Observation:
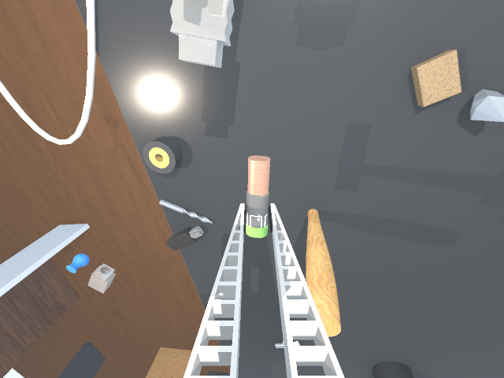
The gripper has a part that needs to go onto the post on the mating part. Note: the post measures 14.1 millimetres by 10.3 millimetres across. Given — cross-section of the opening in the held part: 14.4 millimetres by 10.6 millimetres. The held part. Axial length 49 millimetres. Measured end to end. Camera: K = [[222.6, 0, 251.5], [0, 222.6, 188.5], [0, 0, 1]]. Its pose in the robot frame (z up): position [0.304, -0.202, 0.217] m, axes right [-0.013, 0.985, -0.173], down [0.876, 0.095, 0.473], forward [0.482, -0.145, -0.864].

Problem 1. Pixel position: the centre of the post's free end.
x=259, y=158

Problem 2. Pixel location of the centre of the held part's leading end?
x=201, y=64

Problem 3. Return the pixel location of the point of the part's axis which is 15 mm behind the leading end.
x=202, y=31

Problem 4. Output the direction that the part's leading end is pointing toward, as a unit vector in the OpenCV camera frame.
[-0.16, 0.89, 0.43]

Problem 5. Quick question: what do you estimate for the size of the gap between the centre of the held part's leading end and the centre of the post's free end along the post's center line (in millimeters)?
51.9

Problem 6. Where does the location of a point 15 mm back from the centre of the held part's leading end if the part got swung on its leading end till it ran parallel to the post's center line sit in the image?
x=198, y=31

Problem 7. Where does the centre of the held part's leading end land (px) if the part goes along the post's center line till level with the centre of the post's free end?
x=207, y=153

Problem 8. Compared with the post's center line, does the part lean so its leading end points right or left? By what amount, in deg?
8° left

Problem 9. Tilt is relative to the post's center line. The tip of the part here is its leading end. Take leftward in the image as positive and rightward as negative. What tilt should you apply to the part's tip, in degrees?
-8°

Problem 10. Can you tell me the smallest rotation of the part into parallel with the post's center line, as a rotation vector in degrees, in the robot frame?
[0, 2, 8]

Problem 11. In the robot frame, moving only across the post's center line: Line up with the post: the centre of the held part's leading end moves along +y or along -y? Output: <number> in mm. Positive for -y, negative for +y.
-34.8

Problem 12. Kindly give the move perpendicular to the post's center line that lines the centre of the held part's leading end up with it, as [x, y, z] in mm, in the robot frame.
[-0.1, 34.8, 1.3]

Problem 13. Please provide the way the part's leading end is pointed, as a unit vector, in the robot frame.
[0.99, -0.13, 0.07]

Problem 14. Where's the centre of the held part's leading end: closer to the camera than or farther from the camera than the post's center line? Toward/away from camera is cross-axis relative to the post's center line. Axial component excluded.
Farther

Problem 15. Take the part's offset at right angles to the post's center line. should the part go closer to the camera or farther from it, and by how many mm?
closer to the camera, 10.0 mm

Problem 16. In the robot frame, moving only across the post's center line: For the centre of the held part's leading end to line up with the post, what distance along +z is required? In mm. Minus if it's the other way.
1.3

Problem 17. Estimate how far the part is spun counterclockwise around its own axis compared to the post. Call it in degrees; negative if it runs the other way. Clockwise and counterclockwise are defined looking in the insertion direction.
7

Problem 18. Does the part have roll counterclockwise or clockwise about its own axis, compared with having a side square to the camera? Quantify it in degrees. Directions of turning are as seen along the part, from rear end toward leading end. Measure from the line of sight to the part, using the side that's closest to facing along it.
15° clockwise
